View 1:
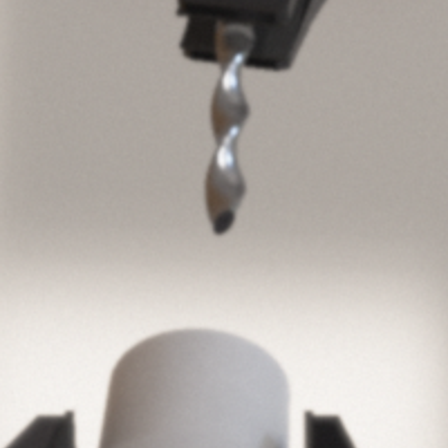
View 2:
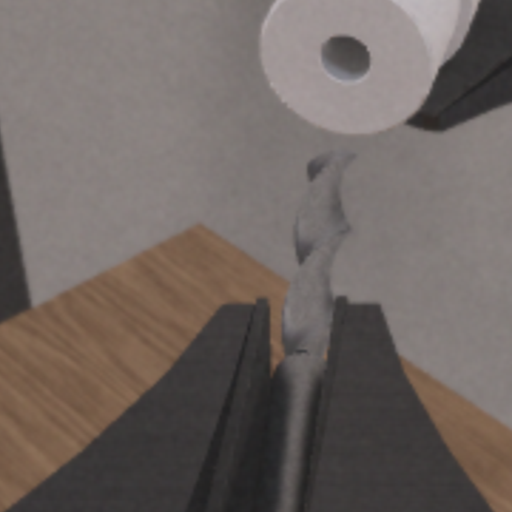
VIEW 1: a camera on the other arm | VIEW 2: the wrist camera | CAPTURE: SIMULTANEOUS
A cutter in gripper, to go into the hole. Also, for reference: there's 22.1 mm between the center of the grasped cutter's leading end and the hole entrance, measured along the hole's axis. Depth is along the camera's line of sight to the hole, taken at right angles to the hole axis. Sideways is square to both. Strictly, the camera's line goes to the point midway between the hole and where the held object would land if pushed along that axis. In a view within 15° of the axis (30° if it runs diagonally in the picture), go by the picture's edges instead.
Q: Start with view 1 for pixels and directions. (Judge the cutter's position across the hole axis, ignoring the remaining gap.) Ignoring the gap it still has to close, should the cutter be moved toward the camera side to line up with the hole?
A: No
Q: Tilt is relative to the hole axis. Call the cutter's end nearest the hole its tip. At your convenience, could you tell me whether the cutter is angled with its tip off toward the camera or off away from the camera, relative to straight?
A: Away
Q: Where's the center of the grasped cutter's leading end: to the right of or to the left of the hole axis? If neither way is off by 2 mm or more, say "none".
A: none
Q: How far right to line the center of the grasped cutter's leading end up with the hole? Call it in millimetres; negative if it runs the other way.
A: -1.0
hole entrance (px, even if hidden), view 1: [200, 389]
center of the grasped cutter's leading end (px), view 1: [223, 222]
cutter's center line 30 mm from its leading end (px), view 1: [234, 45]
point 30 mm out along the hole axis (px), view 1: [216, 206]
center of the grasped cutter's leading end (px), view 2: [331, 161]
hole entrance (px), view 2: [345, 59]
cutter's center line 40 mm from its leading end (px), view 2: [295, 457]
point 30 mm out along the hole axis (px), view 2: [265, 217]
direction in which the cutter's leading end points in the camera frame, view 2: [0.00, -0.41, 0.91]
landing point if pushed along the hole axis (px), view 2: [383, 50]
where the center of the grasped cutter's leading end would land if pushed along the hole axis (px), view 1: [212, 361]
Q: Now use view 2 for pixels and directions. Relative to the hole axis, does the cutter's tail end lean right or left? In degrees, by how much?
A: right, 10°
